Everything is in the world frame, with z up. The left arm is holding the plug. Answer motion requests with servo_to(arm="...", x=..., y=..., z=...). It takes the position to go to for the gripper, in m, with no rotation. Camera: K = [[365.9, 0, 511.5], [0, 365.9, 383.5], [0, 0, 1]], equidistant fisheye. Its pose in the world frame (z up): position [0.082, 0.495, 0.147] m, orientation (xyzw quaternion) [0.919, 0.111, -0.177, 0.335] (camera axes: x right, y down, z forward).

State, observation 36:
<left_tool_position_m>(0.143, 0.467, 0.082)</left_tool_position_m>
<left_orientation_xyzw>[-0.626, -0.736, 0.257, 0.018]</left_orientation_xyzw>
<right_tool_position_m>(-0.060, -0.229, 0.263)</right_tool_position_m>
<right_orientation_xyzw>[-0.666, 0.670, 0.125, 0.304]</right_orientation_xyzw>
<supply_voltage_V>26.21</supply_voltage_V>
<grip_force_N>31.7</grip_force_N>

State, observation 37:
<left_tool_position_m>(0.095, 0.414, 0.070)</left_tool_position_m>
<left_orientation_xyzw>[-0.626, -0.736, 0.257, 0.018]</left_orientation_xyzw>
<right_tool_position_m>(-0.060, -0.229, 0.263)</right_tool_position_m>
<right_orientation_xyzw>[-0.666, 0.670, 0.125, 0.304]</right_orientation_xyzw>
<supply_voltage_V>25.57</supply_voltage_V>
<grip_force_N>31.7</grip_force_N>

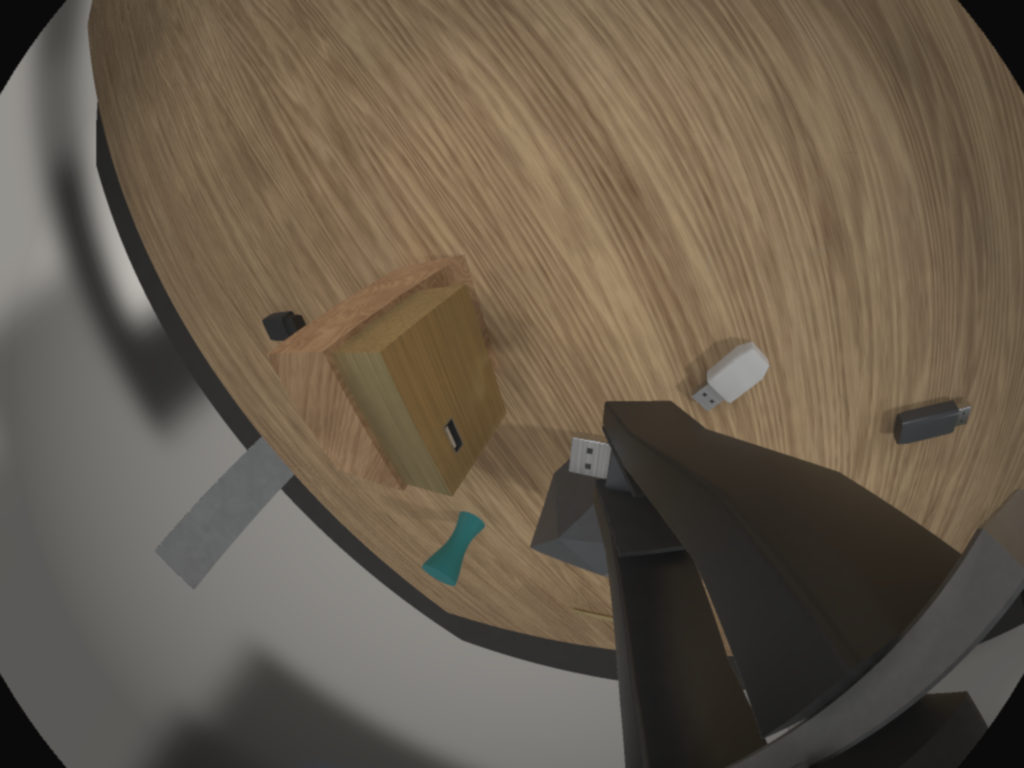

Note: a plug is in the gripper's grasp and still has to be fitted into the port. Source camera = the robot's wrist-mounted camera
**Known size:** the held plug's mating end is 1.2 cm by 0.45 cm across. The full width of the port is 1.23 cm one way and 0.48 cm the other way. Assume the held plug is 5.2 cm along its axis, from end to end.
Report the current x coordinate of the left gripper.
0.095 m
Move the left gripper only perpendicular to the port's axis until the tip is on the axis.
servo_to(arm="left", x=0.095, y=0.414, z=0.070)
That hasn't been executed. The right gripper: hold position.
servo_to(arm="right", x=-0.060, y=-0.229, z=0.263)
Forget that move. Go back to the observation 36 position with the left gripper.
servo_to(arm="left", x=0.143, y=0.467, z=0.082)
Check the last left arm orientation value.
[-0.626, -0.736, 0.257, 0.018]
